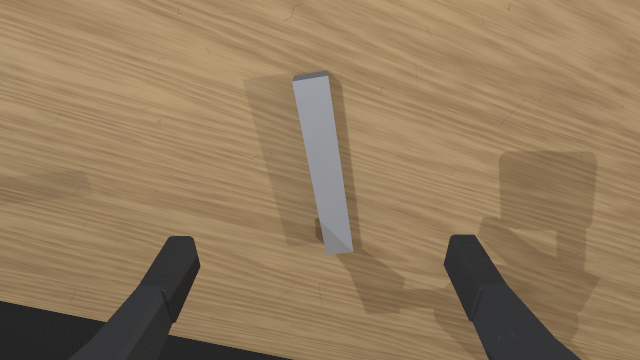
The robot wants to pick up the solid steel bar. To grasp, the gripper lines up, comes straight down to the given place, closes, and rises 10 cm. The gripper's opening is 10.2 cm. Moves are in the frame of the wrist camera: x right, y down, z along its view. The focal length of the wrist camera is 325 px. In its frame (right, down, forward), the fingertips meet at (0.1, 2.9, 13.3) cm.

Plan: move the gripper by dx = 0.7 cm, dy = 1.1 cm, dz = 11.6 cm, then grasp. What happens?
It's held firmly, and lifts cleanly.

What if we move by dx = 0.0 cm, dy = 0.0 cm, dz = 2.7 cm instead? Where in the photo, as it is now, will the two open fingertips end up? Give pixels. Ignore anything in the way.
(218, 239) and (425, 238)

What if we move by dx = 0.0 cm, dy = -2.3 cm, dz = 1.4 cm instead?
(208, 194) and (434, 192)

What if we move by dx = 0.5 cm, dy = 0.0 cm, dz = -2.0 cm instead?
(188, 264) and (482, 263)

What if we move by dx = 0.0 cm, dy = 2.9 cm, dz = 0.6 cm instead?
(202, 317) and (441, 316)
